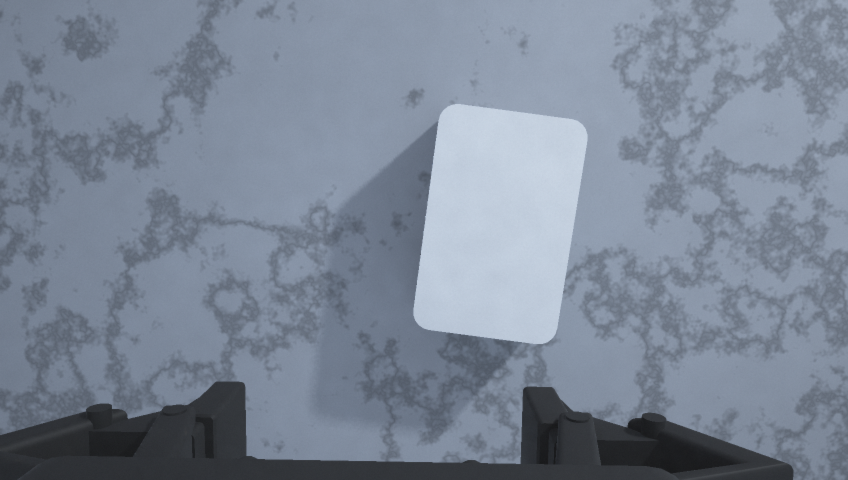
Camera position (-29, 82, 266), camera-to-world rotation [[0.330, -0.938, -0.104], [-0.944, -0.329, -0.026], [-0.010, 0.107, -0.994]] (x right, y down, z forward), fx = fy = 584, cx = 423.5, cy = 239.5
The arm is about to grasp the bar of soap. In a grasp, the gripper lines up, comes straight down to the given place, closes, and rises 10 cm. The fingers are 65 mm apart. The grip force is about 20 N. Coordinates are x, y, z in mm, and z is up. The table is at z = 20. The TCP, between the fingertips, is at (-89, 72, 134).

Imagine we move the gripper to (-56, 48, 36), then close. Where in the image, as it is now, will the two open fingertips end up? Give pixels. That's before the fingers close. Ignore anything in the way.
(405, 266) and (569, 268)

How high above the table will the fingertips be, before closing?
16 mm

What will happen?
It's held firmly, and lifts cleanly.

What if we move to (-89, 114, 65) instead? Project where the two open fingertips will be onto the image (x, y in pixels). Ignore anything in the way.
(194, 305) and (379, 308)

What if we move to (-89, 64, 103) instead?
(306, 391) and (531, 395)

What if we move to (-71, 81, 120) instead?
(250, 330) and (503, 334)

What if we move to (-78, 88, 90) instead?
(252, 318) and (463, 321)
